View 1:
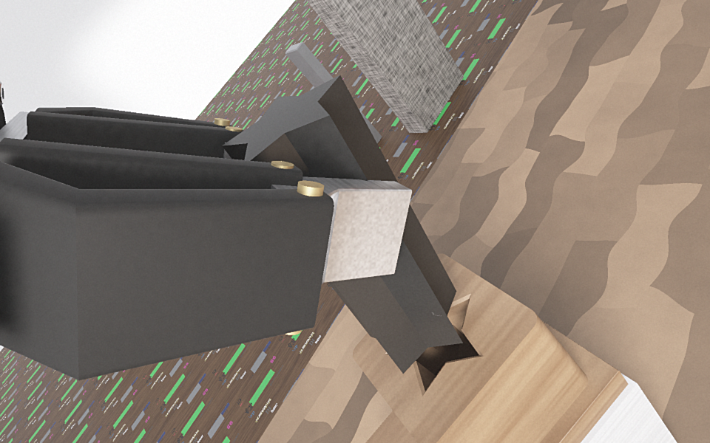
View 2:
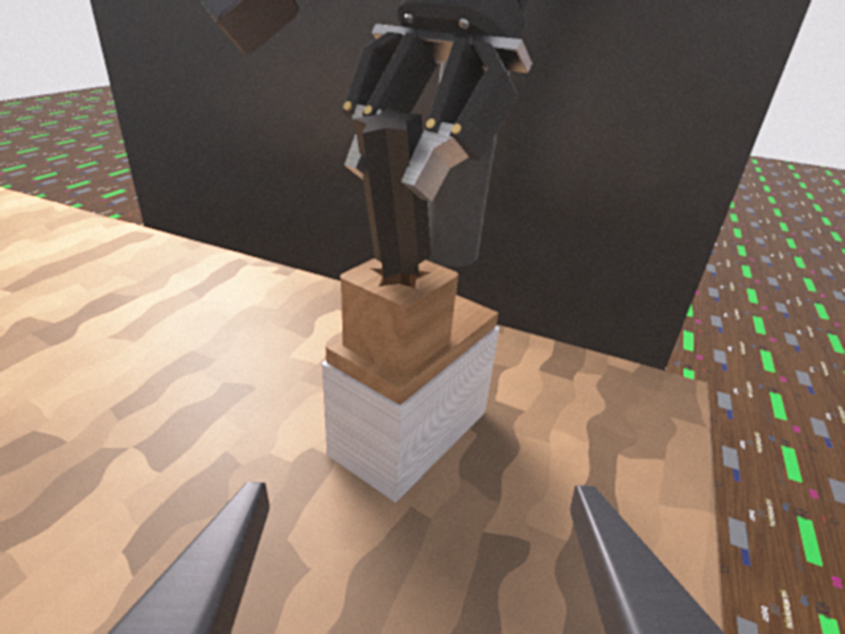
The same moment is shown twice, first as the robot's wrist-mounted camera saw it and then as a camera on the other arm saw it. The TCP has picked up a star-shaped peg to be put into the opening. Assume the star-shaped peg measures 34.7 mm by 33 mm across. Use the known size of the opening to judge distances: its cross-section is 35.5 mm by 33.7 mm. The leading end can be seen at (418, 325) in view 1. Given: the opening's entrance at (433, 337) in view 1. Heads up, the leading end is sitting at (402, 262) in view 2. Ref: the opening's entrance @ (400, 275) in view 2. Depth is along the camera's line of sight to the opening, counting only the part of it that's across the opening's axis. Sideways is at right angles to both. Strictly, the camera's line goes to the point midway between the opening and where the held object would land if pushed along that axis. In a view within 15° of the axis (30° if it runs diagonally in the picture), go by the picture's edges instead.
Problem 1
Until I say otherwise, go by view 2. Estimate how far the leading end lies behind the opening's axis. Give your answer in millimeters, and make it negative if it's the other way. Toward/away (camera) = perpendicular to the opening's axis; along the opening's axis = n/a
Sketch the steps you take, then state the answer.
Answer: View 2: leading end at (402, 262), opening at (400, 275)
View 1: leading end at (418, 325), opening at (433, 337)
Let g be the gap along the axis, d the offset away from view 2's camera, and s the offset to the right in view 2
s ≈ 1.2 mm
In view 2 it looks 7.4 mm out along the axis: 0.88 g + 0.47 d = 7.4
In view 1 it looks 0.3 mm across the axis (down is positive): 0.81 d + 0.59 s = 0.3
Solving: g = 8.7 mm, d = -0.5 mm
Answer: -0.5
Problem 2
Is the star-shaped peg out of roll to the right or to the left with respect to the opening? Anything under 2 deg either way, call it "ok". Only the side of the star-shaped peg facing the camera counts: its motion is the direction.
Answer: ok
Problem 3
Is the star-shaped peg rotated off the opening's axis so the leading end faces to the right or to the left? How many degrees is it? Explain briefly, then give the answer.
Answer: Leading end at (402, 262)
50 mm back along its center line: (394, 187)
If it were straight, that would be at (406, 182)
The difference has a component of 11.9 px to the left
At about 1.82 px/mm, that's 11.9 / 1.82 = 6.5 mm
Its tail end leans asin(6.5 / 50) = 7° that way, so its leading end points to the right
Answer: Right, 7 deg
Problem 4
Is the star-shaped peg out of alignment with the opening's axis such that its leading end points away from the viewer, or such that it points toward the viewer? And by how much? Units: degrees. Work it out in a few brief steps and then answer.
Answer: If it were straight, the star-shaped peg would be seen about 63° from end-on
It's seen about 55° from end-on
Its tail end leans 63 - 55 = 8° toward the viewer, so its leading end points away from the viewer
Answer: Away, 8 deg
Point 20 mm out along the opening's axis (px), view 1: (402, 311)
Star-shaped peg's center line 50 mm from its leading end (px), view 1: (351, 224)
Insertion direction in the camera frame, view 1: [0.60, 0.57, 0.56]
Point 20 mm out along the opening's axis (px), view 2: (401, 245)
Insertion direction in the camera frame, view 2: [-0.06, 0.84, 0.54]
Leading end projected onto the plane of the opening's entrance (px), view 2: (402, 275)
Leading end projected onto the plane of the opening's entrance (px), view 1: (430, 336)
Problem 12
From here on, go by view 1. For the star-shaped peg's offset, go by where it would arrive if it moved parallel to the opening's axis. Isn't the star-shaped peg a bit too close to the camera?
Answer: No
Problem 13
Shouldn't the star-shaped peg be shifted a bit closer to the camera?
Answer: Yes
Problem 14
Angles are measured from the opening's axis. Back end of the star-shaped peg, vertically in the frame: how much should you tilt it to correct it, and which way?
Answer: 11°, down
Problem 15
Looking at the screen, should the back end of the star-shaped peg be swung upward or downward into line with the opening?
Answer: downward
